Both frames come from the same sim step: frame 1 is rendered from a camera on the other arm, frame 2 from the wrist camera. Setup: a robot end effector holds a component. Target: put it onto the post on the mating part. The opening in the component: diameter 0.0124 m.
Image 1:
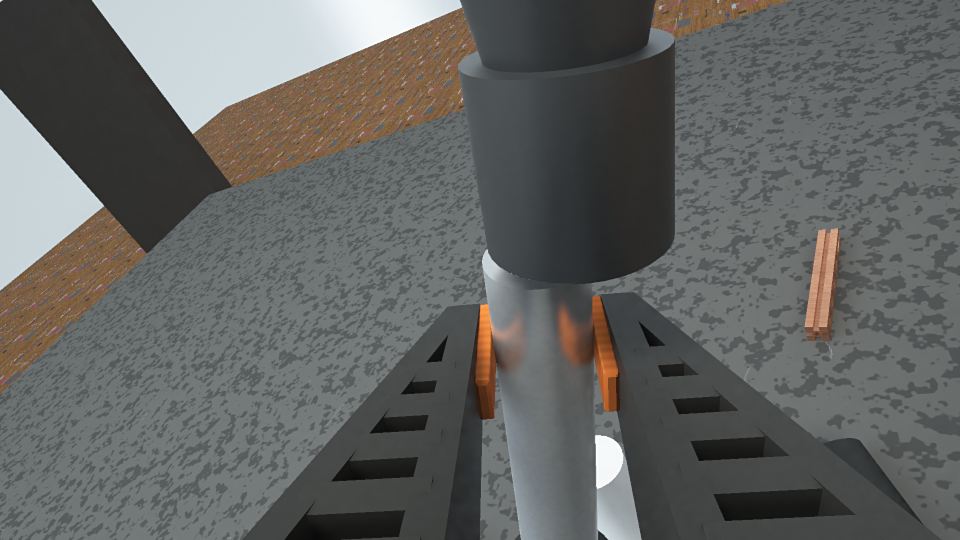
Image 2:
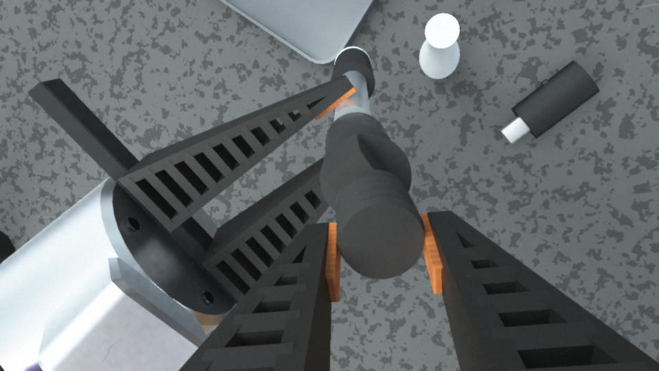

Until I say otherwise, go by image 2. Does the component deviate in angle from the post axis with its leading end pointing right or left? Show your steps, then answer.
Leading end at (356, 142)
50 mm back along its center line: (372, 203)
If it were straight, that would be at (357, 222)
The difference has a component of 14.5 px right
At about 5.05 px/mm, that's 14.5 / 5.05 = 2.9 mm
Its rear end leans asin(2.9 / 50) = 3° that way, so its leading end points left
Final answer: left
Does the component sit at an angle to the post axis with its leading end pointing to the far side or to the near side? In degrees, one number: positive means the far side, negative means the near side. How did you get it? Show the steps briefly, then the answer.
Leading end at (356, 142)
50 mm back along its center line: (372, 203)
If it were straight, that would be at (357, 222)
The difference has a component of 18.4 px to the near side
At about 4.47 px/mm, that's 18.4 / 4.47 = 4.1 mm
Its rear end leans asin(4.1 / 50) = 5° that way, so its leading end points to the far side
Final answer: 5
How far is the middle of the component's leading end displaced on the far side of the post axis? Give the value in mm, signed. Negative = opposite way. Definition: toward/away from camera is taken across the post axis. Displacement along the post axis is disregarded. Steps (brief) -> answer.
Image 2: leading end at (356, 142), post at (352, 124)
Image 1: leading end at (579, 237), post at (536, 256)
Let g be the gap along the axis, d the offset away from image 2's camera, and s the offset to the right in image 2
s ≈ 1.0 mm
In image 2 it looks 5.4 mm out along the axis: 0.28 g + 0.96 d - 0.01 s = 5.4
In image 1 it looks 1.6 mm out along the axis: 0.83 g - 0.32 d + 0.46 s = 1.6
Solving: g = 3.2 mm, d = 4.7 mm
Final answer: 4.7
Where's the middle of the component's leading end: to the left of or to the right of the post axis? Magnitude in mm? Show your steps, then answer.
Leading end at (356, 142), post at (352, 124)
Gap along the axis ≈ 3.2 mm
Pushed straight on, it lands at (356, 139)
Its miss has a component of 3.3 px right
Scale that way ≈ 3.26 px/mm
Offset = 3.3 / 3.26 = 1.0 mm
Final answer: right, 1.0 mm
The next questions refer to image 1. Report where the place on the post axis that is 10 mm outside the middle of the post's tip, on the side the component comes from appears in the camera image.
(529, 172)
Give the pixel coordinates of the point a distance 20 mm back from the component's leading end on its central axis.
(561, 32)
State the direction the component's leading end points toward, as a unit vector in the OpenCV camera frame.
[0.15, 0.86, 0.49]
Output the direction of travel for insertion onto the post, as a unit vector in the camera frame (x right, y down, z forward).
[0.11, 0.81, 0.57]
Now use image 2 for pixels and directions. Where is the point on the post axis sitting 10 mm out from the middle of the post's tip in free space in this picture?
(352, 134)
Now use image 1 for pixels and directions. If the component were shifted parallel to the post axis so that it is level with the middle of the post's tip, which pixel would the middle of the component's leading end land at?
(579, 263)
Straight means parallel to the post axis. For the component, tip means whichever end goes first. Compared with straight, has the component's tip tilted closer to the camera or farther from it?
Closer to the camera.
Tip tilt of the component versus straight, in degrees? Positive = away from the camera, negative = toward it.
-5°
